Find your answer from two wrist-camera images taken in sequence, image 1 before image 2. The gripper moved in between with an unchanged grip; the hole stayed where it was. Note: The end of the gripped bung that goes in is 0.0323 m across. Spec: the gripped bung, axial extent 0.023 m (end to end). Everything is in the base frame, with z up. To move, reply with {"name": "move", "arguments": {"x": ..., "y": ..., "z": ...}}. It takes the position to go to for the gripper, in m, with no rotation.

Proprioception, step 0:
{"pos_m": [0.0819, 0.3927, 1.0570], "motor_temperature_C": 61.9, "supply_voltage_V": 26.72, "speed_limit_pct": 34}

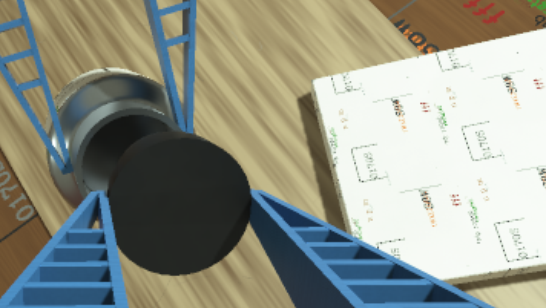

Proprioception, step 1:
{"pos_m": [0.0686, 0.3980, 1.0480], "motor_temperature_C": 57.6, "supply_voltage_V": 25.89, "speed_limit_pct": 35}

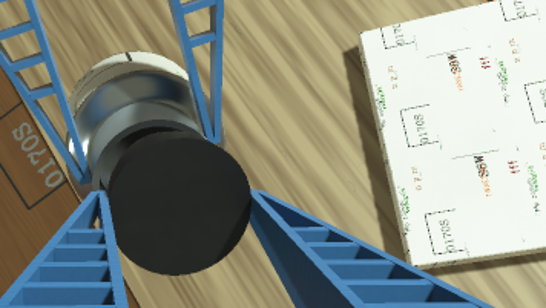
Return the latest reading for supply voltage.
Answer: 25.89 V
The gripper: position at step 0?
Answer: [0.0819, 0.3927, 1.0570]
